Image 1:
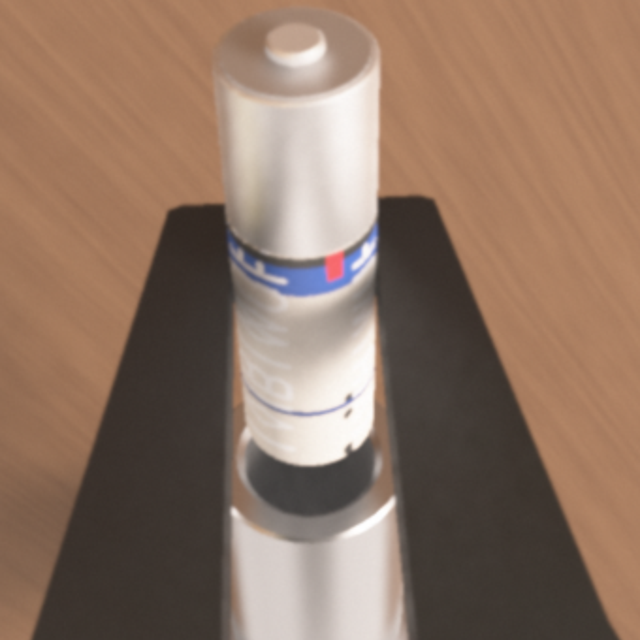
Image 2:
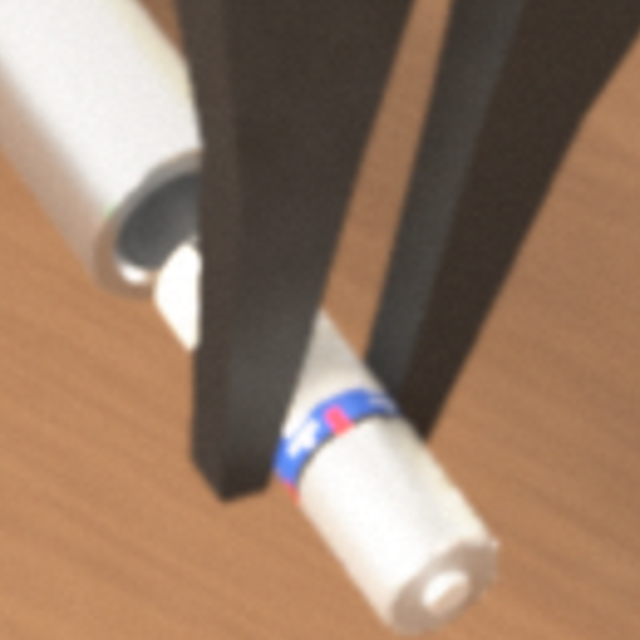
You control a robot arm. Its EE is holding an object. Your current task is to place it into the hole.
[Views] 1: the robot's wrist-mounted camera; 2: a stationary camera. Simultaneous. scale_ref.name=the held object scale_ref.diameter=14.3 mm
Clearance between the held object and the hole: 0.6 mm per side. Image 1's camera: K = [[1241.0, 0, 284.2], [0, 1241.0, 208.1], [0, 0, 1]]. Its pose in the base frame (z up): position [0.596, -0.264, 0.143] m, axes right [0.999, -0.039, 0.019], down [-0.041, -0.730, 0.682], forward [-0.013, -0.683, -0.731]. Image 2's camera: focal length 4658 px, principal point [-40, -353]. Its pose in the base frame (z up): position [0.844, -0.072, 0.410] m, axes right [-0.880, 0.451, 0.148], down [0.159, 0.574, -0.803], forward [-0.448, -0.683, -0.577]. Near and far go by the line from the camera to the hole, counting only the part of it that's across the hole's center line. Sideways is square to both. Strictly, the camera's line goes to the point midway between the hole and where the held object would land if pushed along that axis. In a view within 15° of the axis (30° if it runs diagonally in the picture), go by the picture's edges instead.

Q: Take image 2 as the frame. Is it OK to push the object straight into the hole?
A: Yes. It's lined up and straight, so push it straight in.
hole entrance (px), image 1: [309, 454]
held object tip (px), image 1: [309, 414]
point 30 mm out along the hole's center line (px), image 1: [301, 276]
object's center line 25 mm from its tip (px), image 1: [303, 257]
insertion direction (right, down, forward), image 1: [0.04, 0.73, 0.68]
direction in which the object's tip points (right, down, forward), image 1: [0.04, 0.73, 0.68]
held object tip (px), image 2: [212, 270]
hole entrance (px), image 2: [179, 225]
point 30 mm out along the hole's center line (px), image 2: [313, 406]
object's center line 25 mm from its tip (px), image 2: [324, 423]
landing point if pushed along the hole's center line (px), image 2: [178, 224]
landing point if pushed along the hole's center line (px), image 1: [310, 455]
